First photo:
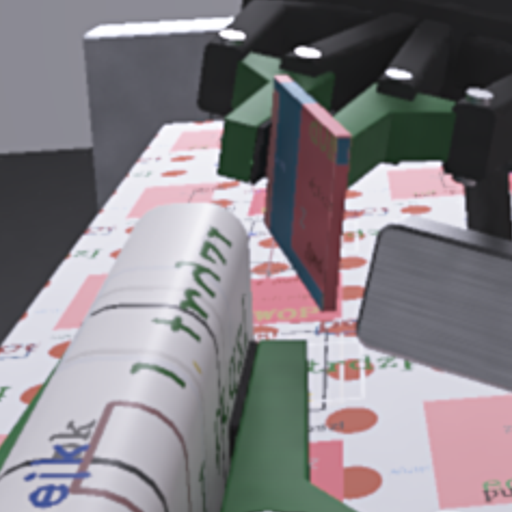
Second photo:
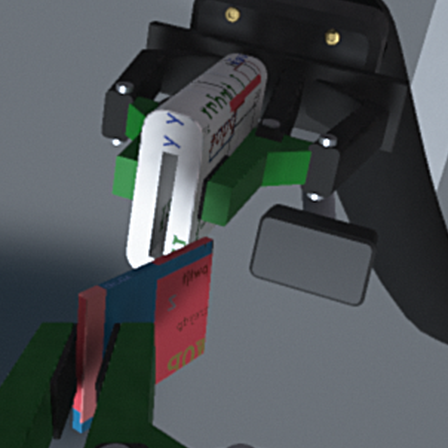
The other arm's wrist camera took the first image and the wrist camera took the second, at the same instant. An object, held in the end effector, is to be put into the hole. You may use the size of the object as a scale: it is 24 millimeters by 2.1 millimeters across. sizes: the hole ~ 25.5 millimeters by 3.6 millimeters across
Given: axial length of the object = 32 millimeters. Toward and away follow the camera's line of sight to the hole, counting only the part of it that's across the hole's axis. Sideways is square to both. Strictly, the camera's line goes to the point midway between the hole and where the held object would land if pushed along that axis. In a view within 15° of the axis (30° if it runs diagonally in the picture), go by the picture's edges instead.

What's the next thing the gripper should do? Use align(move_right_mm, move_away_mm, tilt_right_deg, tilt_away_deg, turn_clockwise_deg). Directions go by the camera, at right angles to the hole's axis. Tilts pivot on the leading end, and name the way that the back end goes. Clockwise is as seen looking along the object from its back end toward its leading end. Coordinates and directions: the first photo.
align(-13.3, 11.6, 20, -8, 7)
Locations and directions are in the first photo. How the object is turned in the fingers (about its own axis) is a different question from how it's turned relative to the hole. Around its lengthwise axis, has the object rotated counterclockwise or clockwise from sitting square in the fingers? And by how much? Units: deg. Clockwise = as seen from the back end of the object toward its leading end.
6.3° clockwise
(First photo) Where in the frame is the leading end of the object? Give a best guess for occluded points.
[336, 225]
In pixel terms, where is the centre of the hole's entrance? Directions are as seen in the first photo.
[198, 340]
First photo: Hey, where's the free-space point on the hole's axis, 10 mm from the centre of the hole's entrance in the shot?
[212, 297]
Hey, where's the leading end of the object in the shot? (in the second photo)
[205, 295]
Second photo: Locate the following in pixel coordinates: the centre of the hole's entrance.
[162, 207]
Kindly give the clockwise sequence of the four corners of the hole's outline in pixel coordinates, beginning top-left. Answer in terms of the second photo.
[162, 151], [178, 155], [162, 261], [147, 256]
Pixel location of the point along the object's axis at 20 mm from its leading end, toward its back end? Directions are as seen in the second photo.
[132, 335]
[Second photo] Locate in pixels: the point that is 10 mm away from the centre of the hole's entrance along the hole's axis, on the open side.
[143, 228]
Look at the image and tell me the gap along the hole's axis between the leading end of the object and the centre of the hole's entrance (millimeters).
14
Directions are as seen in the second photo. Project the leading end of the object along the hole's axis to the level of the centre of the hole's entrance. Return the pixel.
[226, 260]
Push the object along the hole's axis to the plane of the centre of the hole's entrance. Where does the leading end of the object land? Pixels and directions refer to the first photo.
[329, 278]
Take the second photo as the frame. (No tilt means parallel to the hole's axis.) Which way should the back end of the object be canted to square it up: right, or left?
It should be canted right.
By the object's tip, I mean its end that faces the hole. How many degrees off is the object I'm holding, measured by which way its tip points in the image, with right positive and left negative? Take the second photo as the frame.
20.1°
